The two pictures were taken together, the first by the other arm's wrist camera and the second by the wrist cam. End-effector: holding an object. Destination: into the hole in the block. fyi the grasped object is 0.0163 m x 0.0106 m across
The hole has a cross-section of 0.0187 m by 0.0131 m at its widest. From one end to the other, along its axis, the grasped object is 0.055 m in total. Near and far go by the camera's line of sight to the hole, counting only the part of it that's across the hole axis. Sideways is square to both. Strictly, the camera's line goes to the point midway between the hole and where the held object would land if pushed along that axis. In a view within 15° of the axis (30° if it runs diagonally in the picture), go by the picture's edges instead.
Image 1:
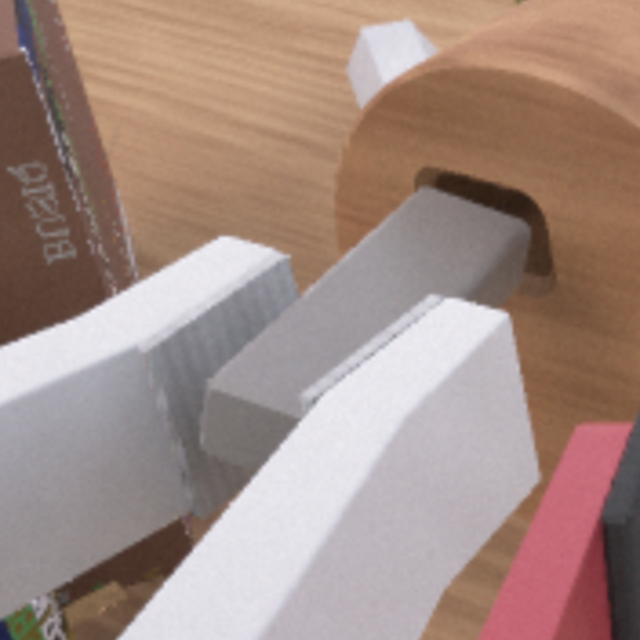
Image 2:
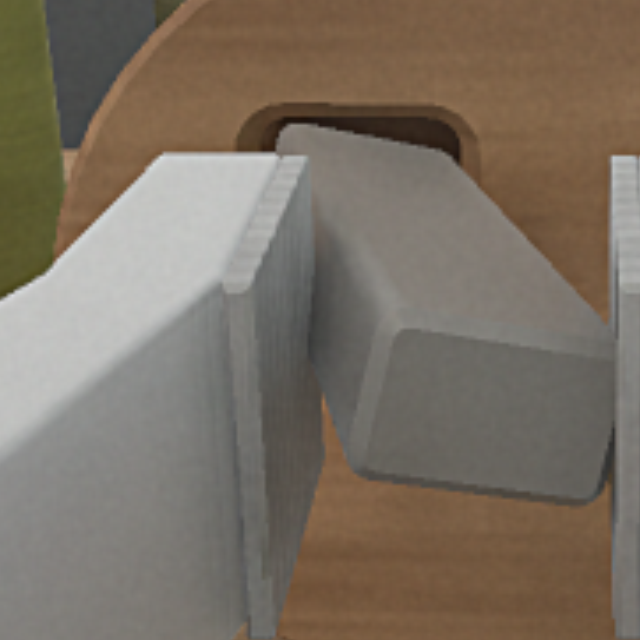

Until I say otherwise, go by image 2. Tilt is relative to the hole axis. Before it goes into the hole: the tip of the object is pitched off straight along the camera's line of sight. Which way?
Away from the lens

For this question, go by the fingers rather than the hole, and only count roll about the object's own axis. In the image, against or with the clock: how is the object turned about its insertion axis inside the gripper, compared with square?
with the clock

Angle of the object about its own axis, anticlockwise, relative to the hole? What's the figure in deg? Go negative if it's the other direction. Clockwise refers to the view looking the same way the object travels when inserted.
-15.6

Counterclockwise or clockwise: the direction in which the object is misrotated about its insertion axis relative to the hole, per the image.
clockwise

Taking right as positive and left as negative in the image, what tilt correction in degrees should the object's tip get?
13.1°

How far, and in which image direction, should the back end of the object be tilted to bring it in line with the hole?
13.1° to the left

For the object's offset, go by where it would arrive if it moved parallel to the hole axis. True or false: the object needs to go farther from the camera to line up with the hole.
True
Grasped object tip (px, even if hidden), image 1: (471, 235)
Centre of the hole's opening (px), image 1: (484, 231)
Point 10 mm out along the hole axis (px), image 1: (436, 266)
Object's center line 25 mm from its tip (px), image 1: (391, 317)
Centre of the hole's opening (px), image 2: (359, 191)
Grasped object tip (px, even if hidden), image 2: (356, 191)
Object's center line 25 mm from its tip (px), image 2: (405, 269)
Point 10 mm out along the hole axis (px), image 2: (342, 232)
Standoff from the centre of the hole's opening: 2.7 mm
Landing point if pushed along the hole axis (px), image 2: (361, 180)
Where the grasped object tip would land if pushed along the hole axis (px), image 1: (484, 225)
